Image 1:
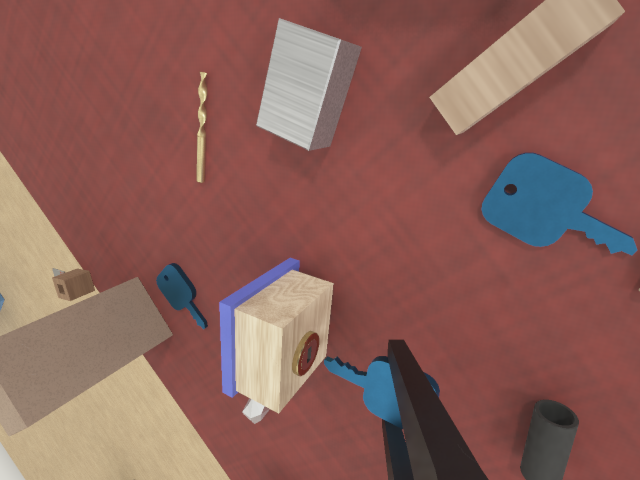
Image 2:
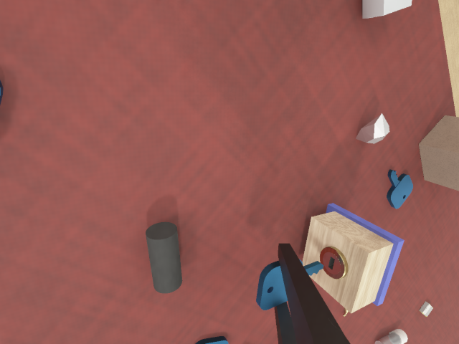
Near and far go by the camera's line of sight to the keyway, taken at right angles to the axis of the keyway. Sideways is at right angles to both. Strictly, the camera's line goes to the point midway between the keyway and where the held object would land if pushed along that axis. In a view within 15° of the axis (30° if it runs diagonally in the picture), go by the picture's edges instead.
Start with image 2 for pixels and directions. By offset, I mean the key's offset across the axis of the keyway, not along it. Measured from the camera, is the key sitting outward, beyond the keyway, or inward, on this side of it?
Outward

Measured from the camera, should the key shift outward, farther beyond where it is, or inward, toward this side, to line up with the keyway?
Inward

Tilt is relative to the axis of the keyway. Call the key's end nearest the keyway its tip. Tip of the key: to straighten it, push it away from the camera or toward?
Toward
